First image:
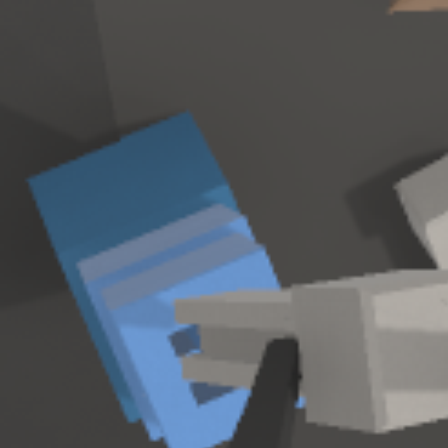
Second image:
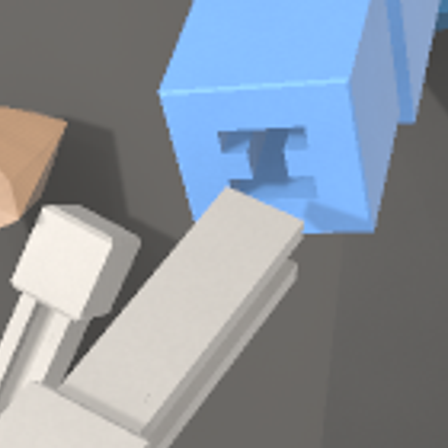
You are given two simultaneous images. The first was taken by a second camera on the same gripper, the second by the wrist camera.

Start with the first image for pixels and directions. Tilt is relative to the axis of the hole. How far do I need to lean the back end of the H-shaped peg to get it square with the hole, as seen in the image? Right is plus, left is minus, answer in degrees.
-18°
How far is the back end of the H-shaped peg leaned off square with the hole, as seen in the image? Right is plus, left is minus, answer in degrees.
18°
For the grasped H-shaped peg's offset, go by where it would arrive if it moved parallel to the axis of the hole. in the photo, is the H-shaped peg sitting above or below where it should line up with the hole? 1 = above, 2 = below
1
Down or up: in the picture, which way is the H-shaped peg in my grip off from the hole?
up
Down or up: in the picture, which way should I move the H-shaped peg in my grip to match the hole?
down
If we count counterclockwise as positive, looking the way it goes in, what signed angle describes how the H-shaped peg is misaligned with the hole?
-17°
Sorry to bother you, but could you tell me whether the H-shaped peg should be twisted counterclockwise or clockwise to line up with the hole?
Counterclockwise
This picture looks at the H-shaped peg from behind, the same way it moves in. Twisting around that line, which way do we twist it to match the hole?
Counterclockwise.
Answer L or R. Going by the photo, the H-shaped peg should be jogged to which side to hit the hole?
R
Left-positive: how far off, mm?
1.7 mm
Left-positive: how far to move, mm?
-1.7 mm
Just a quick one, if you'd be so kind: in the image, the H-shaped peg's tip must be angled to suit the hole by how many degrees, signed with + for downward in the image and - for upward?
-6°
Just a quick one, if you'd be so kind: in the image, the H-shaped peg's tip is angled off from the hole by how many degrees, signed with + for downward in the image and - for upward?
+6°
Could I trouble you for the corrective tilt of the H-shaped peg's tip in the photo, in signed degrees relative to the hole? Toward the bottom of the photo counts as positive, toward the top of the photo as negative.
-6°
